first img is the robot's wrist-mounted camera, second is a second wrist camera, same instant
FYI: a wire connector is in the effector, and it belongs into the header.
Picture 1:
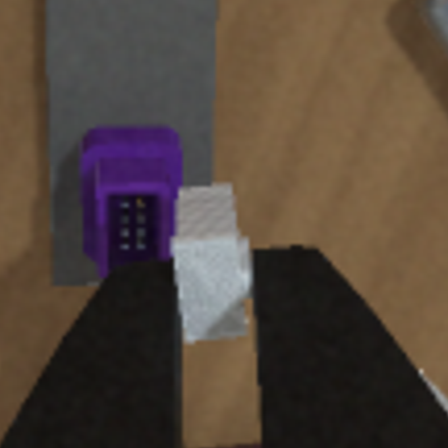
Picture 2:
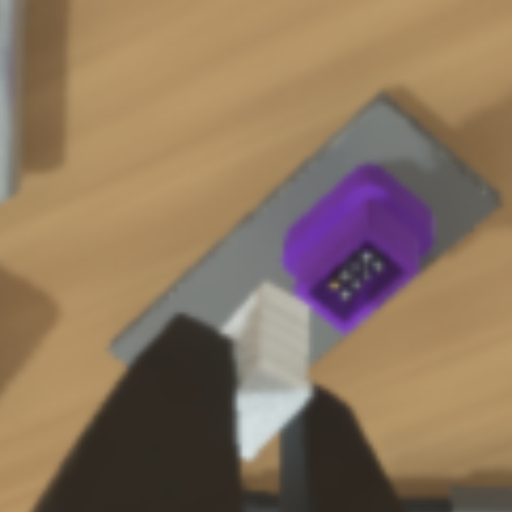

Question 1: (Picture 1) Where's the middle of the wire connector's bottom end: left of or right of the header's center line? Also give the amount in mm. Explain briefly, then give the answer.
Leading end at [210, 226], header at [133, 231]
Gap along the axis ≈ 11.0 mm
Pushed straight in, it lands at [204, 185]
Its miss has a component of 74.9 px right
Scale that way ≈ 7.8 px/mm
Offset = 74.9 / 7.8 = 9.6 mm
Final answer: 9.6 mm right

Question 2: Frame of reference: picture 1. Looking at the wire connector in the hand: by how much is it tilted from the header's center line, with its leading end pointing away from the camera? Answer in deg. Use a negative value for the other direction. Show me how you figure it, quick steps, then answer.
Leading end at [210, 226]
10 mm back along its center line: [210, 264]
If it were straight, that would be at [216, 267]
The difference has a component of 3.8 px toward the camera
At about 7.53 px/mm, that's 3.8 / 7.53 = 0.5 mm
Its rear end leans asin(0.5 / 10) = 3° that way, so its leading end points away from the camera
Final answer: +3

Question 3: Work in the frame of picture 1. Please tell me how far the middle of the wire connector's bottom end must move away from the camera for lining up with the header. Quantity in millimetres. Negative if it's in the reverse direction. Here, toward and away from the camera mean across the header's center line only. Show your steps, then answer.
Picture 1: leading end at [210, 226], header at [133, 231]
Picture 2: leading end at [262, 320], header at [355, 282]
Let g be the gap along the axis, d the offset away from picture 1's camera, and s the offset to the right in picture 1
s ≈ 9.6 mm
In picture 1 it looks -0.2 mm out along the axis: 0.48 g + 0.88 d - 0.05 s = -0.2
In picture 2 it looks 5.2 mm out along the axis: 0.55 g - 0.67 d - 0.5 s = 5.2
Solving: g = 11.2 mm, d = -5.8 mm
Final answer: +5.8

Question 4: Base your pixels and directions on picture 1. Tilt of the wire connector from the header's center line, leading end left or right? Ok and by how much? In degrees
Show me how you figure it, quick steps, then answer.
Leading end at [210, 226]
10 mm back along its center line: [210, 264]
If it were straight, that would be at [216, 267]
The difference has a component of 5.7 px left
At about 8.69 px/mm, that's 5.7 / 8.69 = 0.7 mm
Its rear end leans asin(0.7 / 10) = 4° that way, so its leading end points right
Final answer: 4 deg right

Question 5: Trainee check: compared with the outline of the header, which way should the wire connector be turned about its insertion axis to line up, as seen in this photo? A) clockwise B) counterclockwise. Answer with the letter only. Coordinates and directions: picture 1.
A
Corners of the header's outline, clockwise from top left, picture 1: [106, 192], [160, 192], [159, 269], [107, 270]
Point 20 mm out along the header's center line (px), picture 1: [137, 312]
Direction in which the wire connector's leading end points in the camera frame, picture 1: [-0.01, -0.38, 0.92]
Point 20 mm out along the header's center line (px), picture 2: [351, 377]
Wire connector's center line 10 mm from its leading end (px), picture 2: [257, 375]
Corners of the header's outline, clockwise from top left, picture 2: [305, 292], [367, 239], [406, 271], [344, 323]
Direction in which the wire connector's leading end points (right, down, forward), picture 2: [0.05, -0.60, 0.80]
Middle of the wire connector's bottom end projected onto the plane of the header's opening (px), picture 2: [268, 271]
